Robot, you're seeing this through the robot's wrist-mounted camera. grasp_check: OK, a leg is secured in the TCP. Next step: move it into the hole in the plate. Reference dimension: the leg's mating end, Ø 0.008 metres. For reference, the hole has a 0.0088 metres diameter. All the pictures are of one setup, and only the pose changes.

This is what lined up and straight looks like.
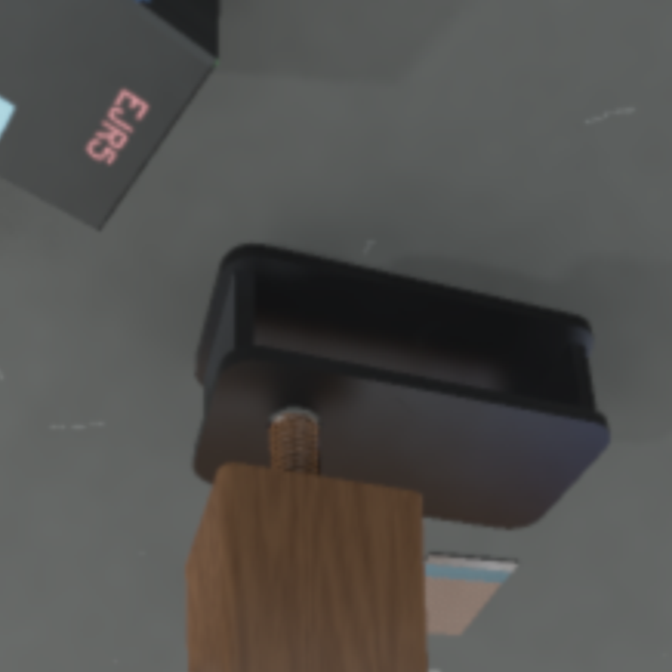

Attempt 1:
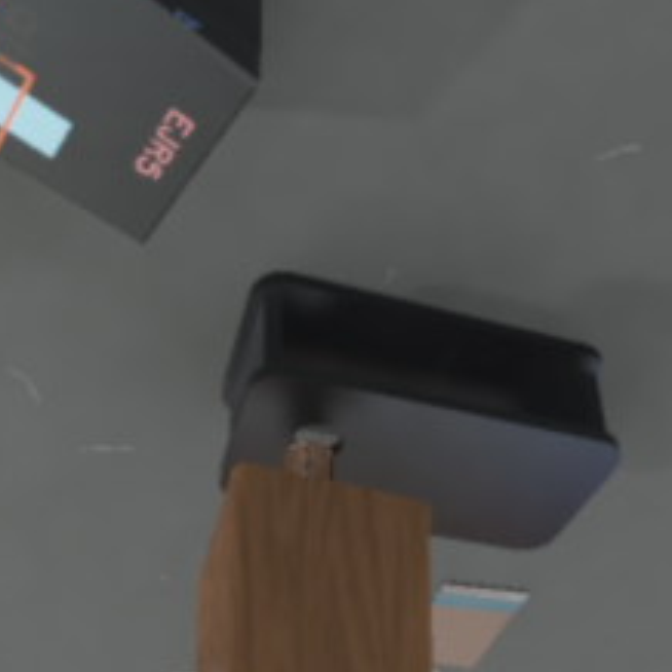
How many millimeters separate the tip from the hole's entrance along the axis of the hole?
2.6 mm

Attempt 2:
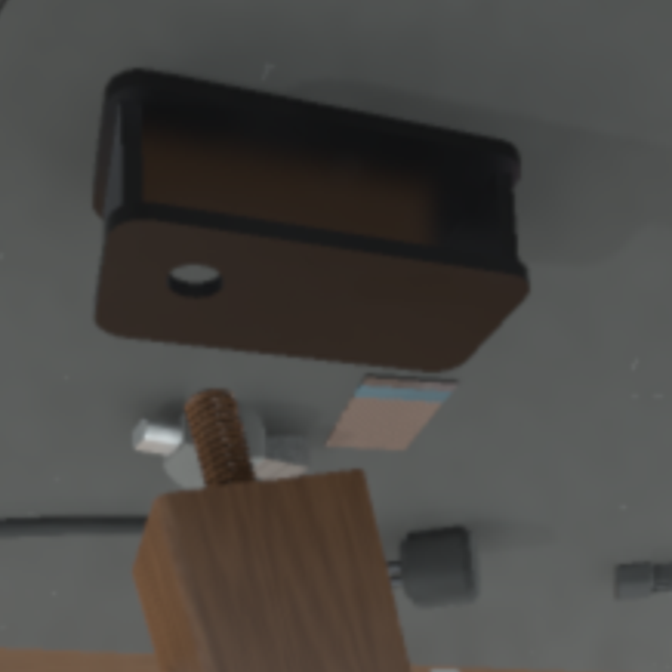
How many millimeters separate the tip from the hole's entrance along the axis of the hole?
19.1 mm

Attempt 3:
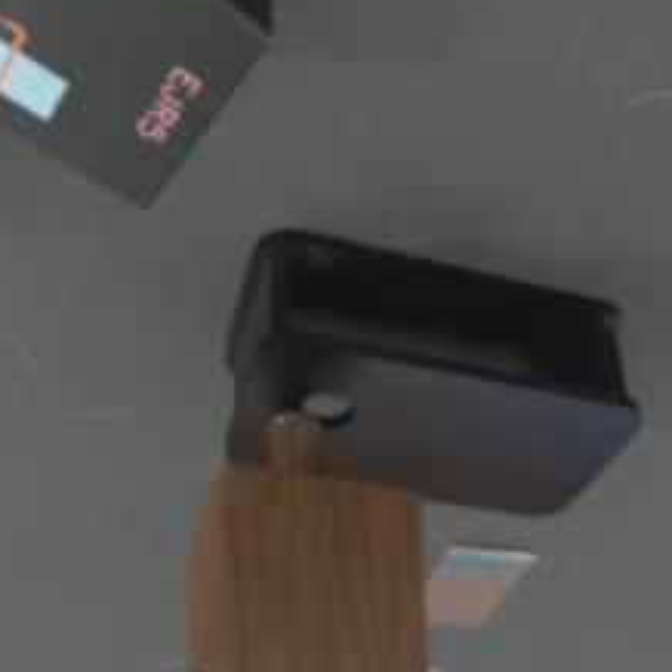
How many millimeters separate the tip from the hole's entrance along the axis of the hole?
2.3 mm

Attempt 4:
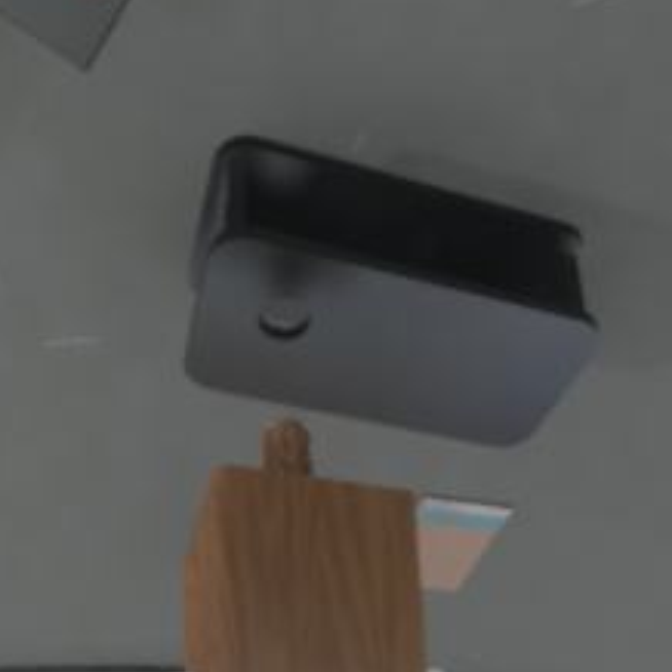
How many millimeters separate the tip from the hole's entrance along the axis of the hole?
16.6 mm

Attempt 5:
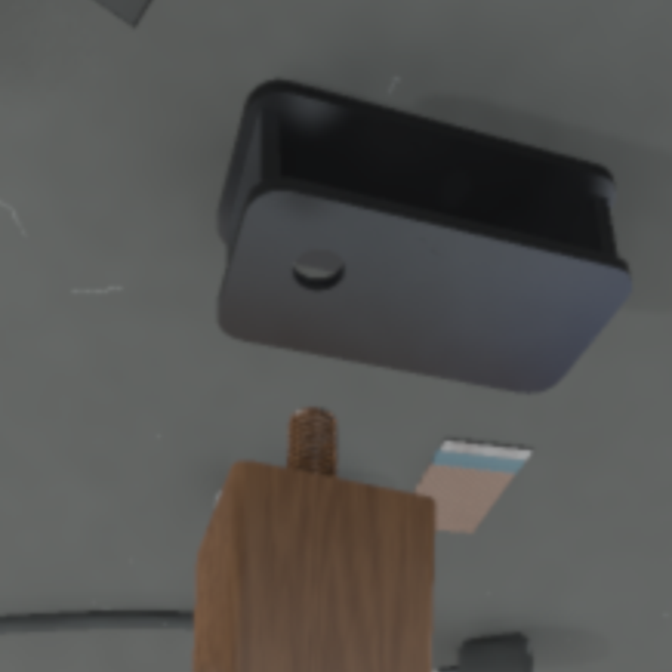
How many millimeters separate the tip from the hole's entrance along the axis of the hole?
24.5 mm

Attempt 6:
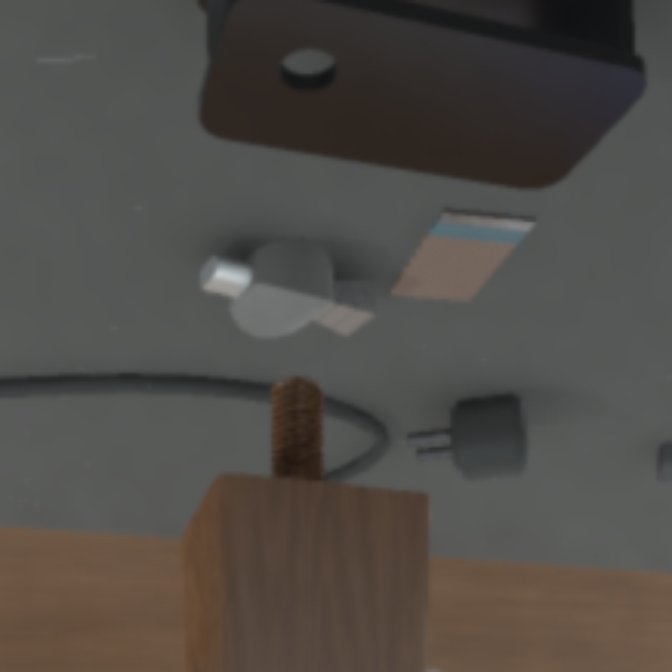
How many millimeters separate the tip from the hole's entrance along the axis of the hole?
47.3 mm

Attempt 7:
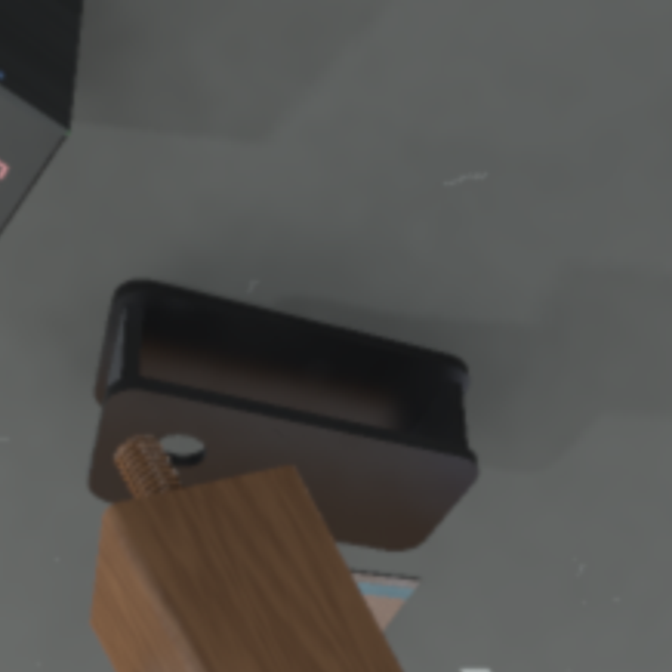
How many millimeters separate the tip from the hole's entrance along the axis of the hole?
7.3 mm
